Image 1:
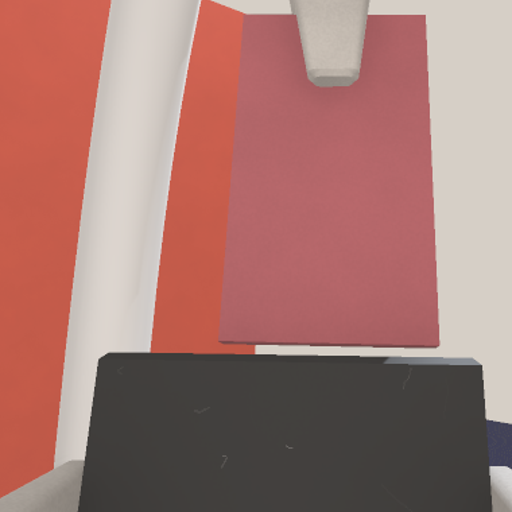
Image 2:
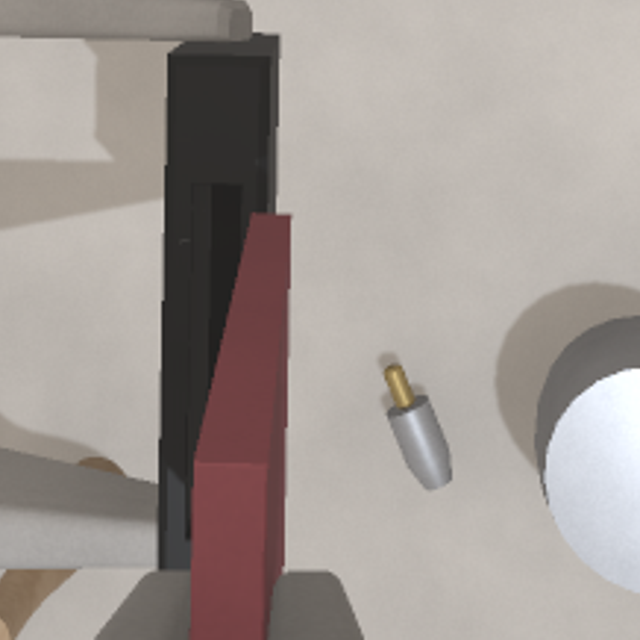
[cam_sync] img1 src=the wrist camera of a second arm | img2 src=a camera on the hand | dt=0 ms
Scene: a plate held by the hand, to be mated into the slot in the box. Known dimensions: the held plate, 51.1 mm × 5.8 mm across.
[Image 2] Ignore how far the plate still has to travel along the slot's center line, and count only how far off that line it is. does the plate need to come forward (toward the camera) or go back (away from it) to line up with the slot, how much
forward, 1.2 mm
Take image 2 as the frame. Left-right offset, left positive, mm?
-8.6 mm
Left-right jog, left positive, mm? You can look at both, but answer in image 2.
8.6 mm
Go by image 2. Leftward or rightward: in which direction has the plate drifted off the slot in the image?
Rightward
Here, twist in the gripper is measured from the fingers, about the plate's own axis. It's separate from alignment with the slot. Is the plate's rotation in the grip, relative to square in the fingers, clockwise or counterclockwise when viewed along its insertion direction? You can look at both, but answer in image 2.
Clockwise
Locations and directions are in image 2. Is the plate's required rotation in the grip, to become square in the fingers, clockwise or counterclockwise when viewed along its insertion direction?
Counterclockwise
